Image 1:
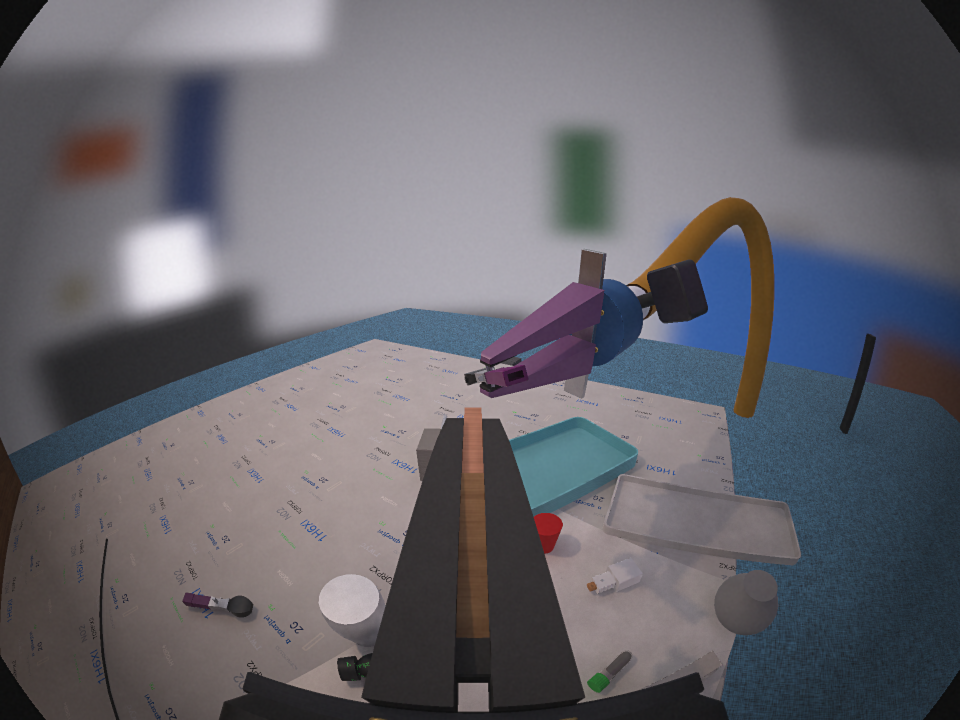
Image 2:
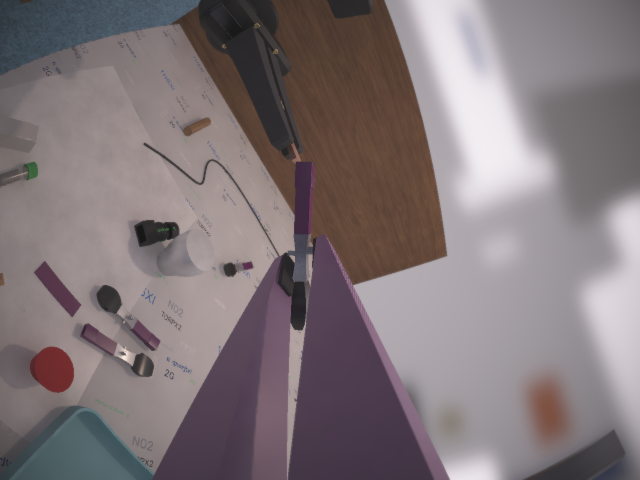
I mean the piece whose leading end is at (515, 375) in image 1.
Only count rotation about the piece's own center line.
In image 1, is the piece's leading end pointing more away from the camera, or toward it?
toward
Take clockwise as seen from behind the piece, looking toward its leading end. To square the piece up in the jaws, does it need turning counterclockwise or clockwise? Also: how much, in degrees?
counterclockwise, 8.7°
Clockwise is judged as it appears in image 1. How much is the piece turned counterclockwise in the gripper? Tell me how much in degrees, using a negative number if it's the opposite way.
+8.7
